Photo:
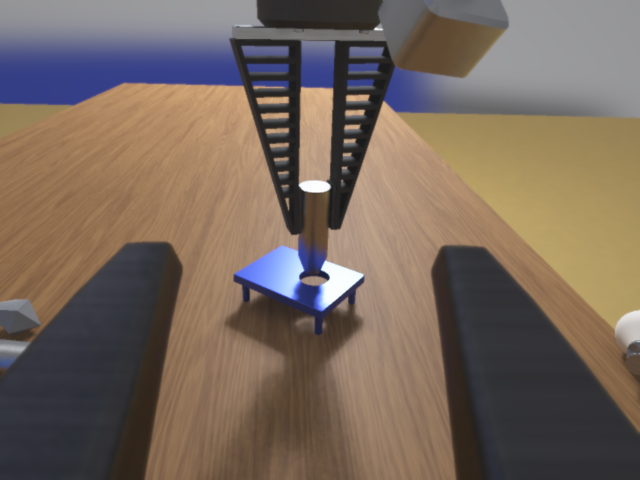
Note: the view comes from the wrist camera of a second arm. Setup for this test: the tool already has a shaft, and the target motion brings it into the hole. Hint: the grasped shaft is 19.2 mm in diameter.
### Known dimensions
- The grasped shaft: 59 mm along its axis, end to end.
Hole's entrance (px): (314, 276)
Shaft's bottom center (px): (312, 270)
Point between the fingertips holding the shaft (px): (313, 228)
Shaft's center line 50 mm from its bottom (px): (314, 199)
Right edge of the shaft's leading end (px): (320, 270)
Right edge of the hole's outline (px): (330, 277)
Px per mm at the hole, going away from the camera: 0.8
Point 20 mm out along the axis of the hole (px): (315, 250)
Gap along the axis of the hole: 3 mm
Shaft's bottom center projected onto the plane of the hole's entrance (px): (312, 273)
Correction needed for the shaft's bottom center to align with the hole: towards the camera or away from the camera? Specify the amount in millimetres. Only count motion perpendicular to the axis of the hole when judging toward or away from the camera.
Towards, 4 mm
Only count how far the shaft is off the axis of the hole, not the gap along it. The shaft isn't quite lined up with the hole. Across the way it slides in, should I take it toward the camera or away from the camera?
toward
